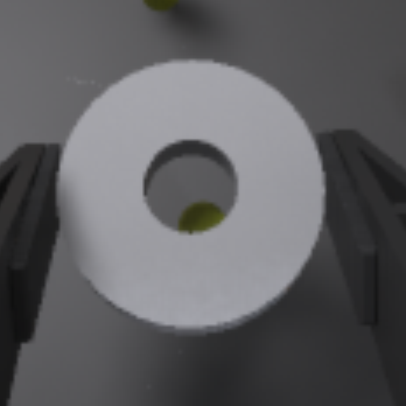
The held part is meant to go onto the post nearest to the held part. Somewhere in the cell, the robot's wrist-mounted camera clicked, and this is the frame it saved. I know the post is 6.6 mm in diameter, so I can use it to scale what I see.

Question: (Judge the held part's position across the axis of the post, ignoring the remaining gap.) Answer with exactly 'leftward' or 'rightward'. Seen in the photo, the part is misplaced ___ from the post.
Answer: leftward

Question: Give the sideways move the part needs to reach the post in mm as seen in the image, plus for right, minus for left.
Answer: +1.4 mm

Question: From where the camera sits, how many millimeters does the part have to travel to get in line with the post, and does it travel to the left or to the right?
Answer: 1.4 mm, to the right
